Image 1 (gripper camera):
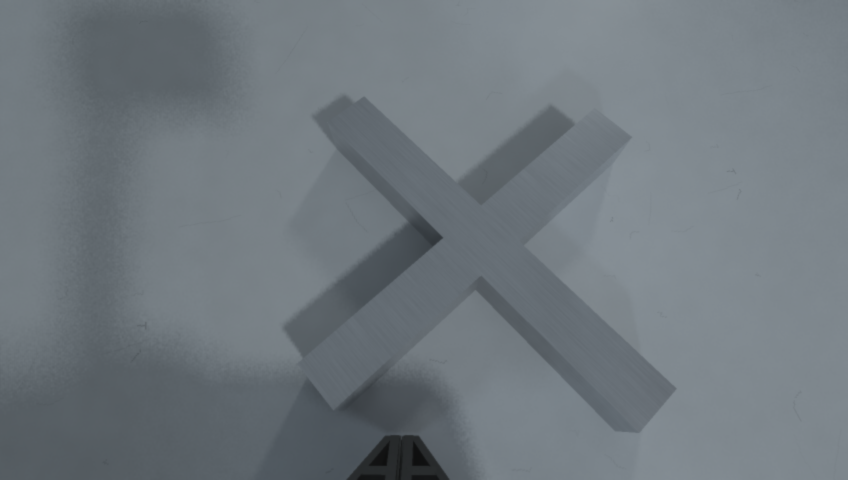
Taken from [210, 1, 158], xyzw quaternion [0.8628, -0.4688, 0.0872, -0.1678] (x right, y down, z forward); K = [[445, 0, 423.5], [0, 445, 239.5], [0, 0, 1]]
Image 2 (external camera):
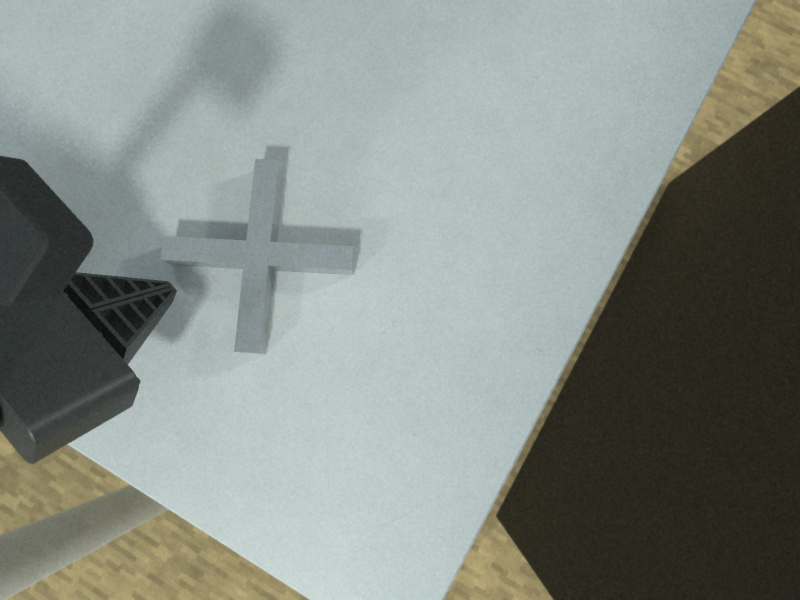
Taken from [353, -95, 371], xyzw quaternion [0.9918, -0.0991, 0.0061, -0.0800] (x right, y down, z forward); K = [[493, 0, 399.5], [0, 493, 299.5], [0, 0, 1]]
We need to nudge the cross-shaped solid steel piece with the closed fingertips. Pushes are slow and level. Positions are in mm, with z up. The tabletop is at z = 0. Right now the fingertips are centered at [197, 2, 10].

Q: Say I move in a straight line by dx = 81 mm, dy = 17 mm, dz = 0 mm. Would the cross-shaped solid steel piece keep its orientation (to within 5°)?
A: Yes

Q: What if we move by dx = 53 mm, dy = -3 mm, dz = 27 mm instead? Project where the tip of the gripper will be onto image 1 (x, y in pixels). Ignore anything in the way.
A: [512, 290]

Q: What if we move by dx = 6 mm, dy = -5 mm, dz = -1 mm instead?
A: [429, 443]

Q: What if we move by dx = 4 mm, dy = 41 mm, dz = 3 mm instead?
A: [302, 362]

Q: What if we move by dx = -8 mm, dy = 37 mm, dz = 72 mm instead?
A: [165, 392]

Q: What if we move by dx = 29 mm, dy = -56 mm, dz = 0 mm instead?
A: [616, 474]

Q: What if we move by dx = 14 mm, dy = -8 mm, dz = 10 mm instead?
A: [450, 427]

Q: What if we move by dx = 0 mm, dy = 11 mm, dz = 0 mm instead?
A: [372, 431]
